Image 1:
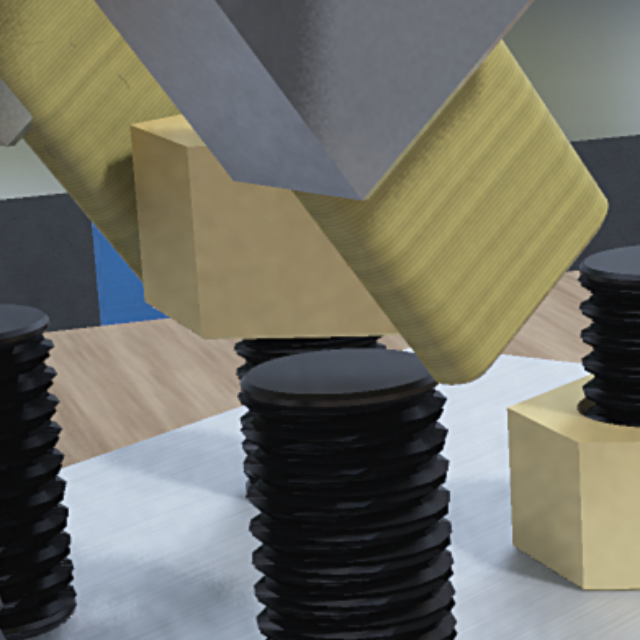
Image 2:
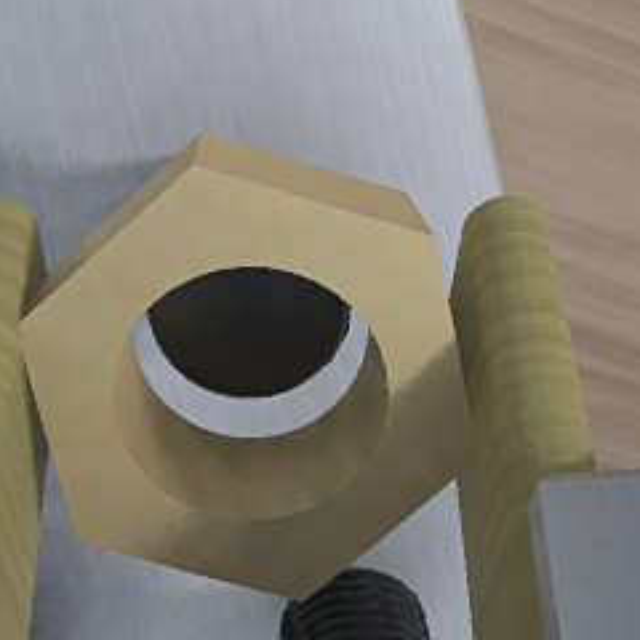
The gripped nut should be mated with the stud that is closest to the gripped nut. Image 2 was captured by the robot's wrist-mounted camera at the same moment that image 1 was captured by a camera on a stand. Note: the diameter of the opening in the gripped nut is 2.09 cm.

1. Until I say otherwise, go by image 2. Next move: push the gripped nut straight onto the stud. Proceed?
Yes. It's lined up and straight, so slide it straight on.
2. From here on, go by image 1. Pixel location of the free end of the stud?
(341, 370)
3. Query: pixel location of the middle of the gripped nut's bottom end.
(336, 299)
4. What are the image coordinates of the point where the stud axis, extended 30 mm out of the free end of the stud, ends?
(321, 49)
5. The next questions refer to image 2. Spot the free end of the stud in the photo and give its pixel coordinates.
(248, 306)
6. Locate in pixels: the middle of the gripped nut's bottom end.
(250, 330)
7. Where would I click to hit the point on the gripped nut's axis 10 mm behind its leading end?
(250, 367)
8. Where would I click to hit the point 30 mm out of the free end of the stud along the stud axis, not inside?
(247, 427)
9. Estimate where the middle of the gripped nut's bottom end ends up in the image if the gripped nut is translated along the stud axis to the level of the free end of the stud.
(250, 308)
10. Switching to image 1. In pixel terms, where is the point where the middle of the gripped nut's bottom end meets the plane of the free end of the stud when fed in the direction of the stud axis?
(341, 371)
